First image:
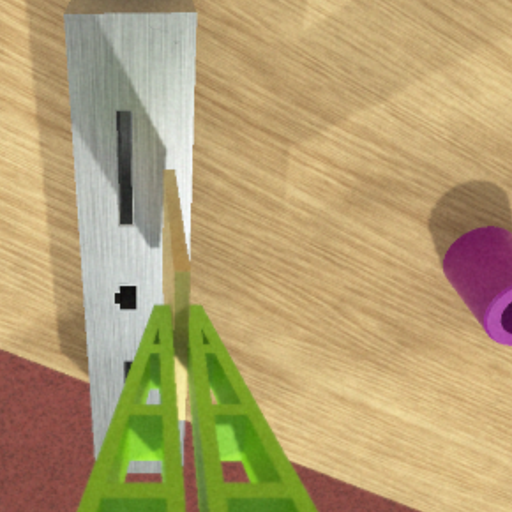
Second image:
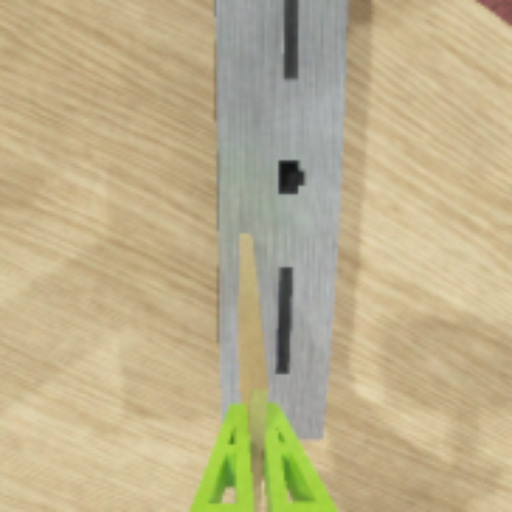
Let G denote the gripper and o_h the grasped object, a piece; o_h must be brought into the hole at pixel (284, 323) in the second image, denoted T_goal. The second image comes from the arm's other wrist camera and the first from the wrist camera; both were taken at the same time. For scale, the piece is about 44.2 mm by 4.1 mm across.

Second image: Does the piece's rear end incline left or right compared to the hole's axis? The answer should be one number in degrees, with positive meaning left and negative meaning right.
1.0
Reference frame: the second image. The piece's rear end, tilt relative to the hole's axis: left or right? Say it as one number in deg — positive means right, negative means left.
-1.0
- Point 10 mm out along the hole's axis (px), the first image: [124, 182]
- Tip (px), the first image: [168, 227]
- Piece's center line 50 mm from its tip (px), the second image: [250, 376]
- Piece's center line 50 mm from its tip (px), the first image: [174, 288]
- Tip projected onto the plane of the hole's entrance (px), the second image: [243, 279]
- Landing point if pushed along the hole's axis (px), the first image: [167, 214]
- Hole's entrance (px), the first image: [124, 171]
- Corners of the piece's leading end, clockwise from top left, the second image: [239, 233], [251, 233], [248, 342], [237, 342]
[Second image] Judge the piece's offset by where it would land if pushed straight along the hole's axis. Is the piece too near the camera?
Yes
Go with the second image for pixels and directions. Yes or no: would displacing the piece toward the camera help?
No
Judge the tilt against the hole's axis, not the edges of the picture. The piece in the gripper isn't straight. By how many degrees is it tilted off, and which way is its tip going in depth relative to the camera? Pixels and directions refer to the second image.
6.6°, tip toward the camera
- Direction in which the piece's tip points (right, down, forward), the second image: [0.00, -0.59, 0.81]
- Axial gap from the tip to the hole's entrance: 10.3 mm
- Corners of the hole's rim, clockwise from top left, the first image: [116, 111], [130, 111], [132, 225], [120, 225]
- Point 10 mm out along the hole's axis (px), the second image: [286, 335]
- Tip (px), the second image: [244, 290]
